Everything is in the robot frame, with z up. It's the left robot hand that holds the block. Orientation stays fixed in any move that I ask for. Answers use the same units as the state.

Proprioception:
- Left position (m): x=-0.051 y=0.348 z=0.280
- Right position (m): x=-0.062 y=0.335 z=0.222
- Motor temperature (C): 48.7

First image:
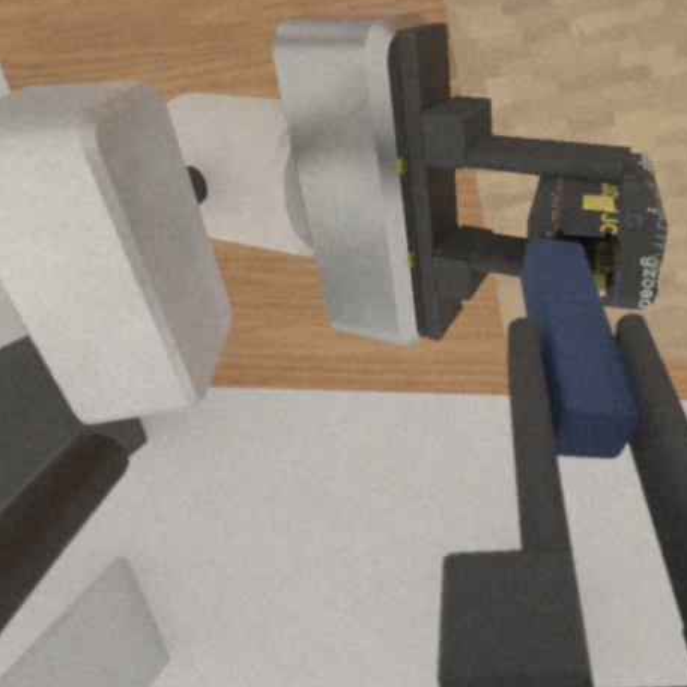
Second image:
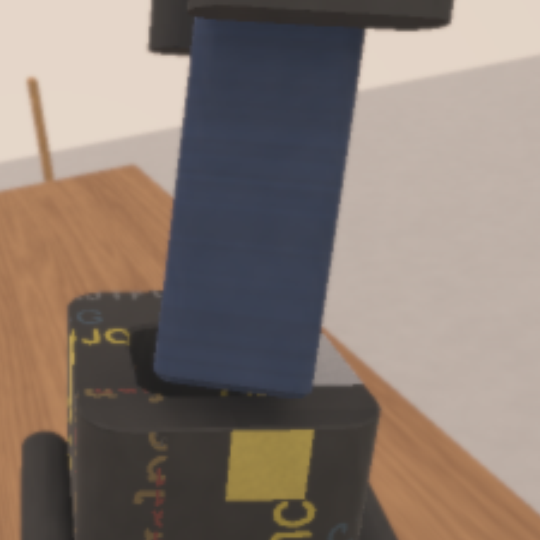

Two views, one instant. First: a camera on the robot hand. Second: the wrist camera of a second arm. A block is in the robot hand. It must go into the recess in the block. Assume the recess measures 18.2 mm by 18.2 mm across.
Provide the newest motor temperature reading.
48.7 C
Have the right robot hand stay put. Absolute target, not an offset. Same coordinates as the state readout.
x=-0.062 y=0.335 z=0.222
